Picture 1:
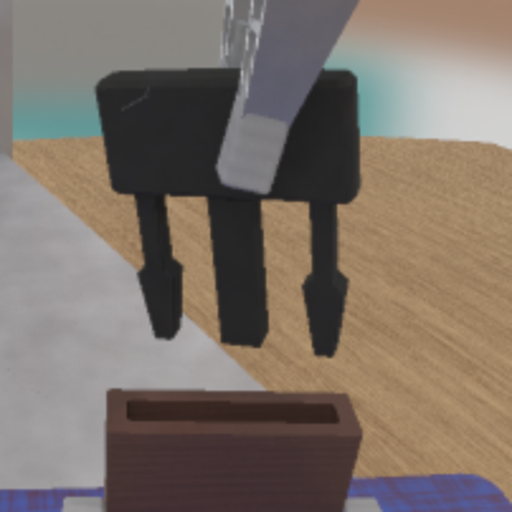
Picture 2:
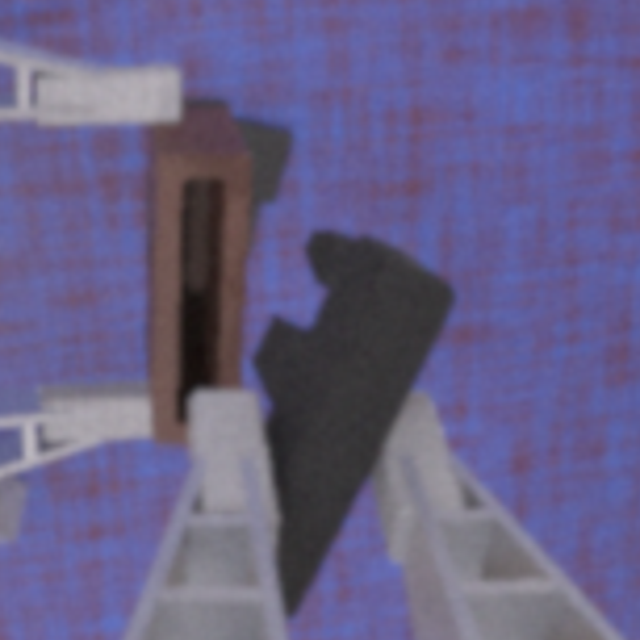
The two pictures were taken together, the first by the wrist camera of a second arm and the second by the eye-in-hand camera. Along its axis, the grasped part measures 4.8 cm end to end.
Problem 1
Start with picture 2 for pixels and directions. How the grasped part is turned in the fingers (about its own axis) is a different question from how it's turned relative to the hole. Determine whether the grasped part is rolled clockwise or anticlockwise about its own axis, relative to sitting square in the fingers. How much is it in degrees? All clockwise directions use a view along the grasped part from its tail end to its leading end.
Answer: Clockwise, 24°
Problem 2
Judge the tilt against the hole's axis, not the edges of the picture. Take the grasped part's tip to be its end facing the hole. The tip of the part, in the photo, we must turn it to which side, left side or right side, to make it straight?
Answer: right
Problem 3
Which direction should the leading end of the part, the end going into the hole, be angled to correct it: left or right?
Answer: right
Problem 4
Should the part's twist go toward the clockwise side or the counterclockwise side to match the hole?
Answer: counterclockwise
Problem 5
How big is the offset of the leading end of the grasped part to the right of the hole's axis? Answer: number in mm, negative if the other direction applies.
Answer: 9.4
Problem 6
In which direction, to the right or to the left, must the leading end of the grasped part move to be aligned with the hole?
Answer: Left
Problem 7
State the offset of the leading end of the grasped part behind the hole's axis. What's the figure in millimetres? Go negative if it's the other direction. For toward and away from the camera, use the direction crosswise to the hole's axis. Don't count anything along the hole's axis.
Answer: 5.1
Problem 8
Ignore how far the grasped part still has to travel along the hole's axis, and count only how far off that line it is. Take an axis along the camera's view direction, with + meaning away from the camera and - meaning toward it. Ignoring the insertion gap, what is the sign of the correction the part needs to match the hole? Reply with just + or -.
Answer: -
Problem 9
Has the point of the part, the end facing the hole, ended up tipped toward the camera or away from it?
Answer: Away from it
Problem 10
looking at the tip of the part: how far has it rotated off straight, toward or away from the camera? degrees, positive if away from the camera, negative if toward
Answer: +9°
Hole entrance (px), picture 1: (234,411)
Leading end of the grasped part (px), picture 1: (245,339)
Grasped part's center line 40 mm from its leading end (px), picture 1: (226,123)
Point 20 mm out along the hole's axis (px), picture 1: (246,311)
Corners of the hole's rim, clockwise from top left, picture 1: (125,400), (333,403), (341,423), (126,420)
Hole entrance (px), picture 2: (200,306)
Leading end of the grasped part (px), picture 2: (279,345)
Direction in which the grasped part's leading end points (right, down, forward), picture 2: [-0.02, -0.19, 0.98]
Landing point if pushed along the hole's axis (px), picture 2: (272,322)
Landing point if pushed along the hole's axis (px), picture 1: (240,378)
